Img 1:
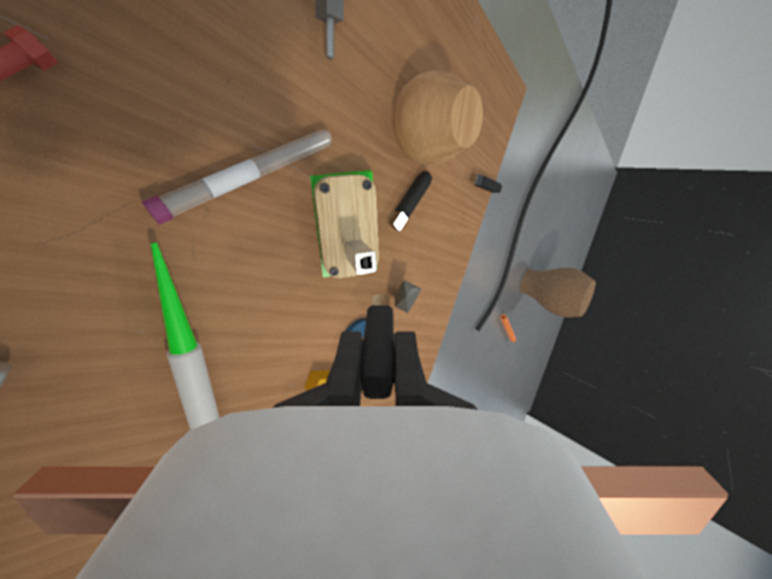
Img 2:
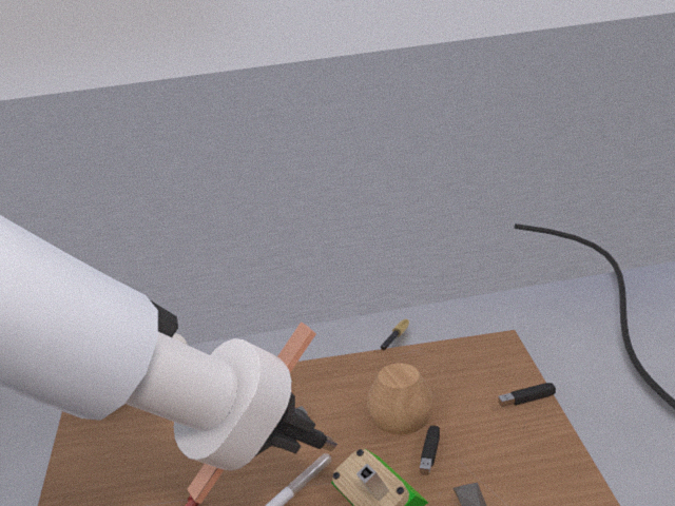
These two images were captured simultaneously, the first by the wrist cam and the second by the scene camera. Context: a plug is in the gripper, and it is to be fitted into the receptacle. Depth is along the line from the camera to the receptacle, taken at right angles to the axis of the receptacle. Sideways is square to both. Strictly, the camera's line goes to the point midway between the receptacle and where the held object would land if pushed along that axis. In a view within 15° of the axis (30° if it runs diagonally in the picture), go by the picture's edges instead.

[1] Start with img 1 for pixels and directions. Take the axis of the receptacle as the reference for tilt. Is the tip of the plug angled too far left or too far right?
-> Too far right
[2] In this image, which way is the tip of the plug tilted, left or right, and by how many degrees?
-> Right, 20 degrees
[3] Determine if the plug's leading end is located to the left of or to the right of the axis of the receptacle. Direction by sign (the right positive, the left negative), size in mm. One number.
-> -7.5
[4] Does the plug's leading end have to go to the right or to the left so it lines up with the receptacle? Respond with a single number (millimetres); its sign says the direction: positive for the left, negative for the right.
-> -7.5
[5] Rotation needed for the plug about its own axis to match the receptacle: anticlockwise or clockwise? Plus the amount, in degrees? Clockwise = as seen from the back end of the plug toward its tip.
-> 2° anticlockwise
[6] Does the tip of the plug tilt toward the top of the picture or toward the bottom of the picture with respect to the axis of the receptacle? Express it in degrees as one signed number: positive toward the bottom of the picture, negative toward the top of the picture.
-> -1
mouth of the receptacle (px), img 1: [366, 263]
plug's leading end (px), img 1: [380, 301]
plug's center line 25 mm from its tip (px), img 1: [379, 334]
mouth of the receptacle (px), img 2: [366, 473]
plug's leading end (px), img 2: [331, 445]
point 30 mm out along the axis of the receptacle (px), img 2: [349, 451]
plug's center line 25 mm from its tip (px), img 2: [308, 435]
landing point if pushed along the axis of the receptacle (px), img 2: [358, 480]
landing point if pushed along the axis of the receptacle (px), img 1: [353, 265]
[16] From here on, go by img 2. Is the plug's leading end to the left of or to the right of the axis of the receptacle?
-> left
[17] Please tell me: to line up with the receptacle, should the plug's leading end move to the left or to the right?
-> right
